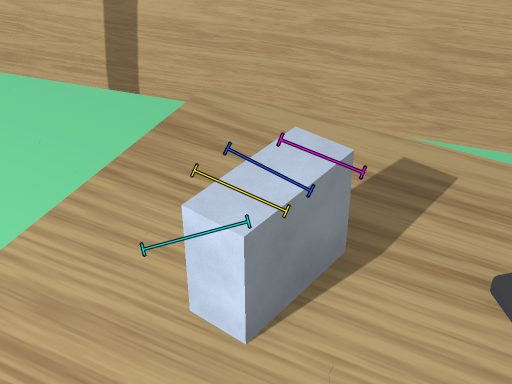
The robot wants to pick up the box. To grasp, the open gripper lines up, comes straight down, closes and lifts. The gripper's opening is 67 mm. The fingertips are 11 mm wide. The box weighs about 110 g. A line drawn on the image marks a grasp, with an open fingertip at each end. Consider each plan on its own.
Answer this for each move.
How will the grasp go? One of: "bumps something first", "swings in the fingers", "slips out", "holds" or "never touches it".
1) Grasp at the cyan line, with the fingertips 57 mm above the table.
bumps something first
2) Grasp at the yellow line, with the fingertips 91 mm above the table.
never touches it
